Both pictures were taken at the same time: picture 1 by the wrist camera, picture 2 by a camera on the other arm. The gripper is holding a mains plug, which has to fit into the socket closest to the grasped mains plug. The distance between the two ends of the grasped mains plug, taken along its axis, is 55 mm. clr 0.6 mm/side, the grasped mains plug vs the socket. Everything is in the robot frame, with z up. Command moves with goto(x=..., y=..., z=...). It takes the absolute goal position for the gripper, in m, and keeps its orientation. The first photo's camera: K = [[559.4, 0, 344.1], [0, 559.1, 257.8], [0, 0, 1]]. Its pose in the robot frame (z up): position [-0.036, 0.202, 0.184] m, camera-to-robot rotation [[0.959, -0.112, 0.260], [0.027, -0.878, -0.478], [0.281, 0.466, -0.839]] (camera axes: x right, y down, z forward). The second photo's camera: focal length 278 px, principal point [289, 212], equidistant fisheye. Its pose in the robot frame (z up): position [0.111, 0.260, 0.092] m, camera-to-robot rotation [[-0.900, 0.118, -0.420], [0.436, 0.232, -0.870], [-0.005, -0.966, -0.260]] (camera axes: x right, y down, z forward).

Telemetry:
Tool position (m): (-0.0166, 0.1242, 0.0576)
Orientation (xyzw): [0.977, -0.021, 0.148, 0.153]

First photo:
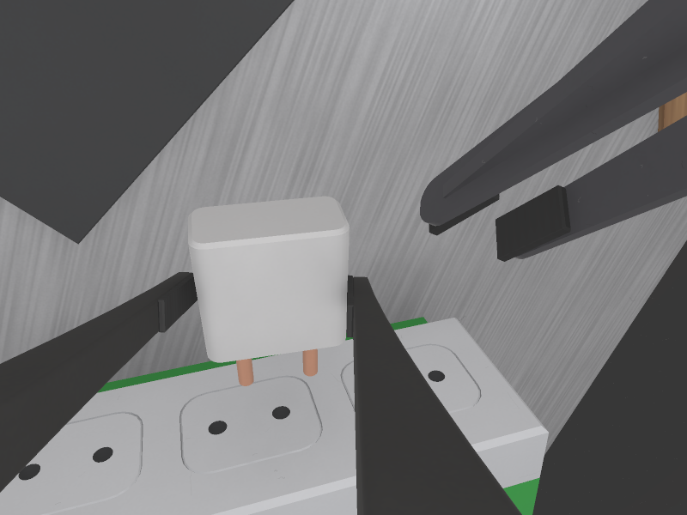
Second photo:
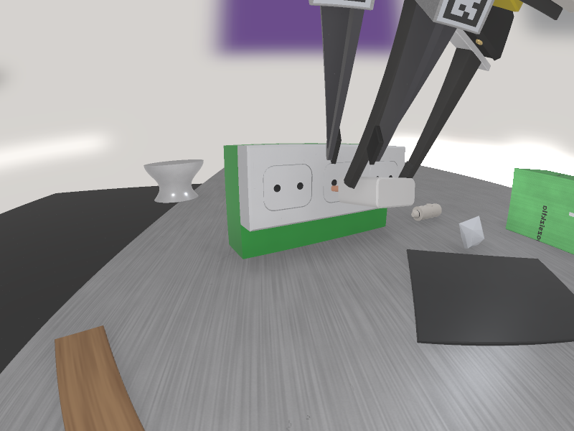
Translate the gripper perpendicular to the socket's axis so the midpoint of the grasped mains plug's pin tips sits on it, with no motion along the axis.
goto(x=-0.0270, y=0.1235, z=0.0601)

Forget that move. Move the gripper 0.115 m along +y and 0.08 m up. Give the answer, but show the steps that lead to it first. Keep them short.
Now at (-0.0166, 0.1242, 0.0576)
Move by (0.0000, 0.1150, 0.0800)
x: -0.0166 + 0.0000 = -0.0166
y: 0.1242 + 0.1150 = 0.2392
z: 0.0576 + 0.0800 = 0.1376
Answer: goto(x=-0.0166, y=0.2392, z=0.1376)
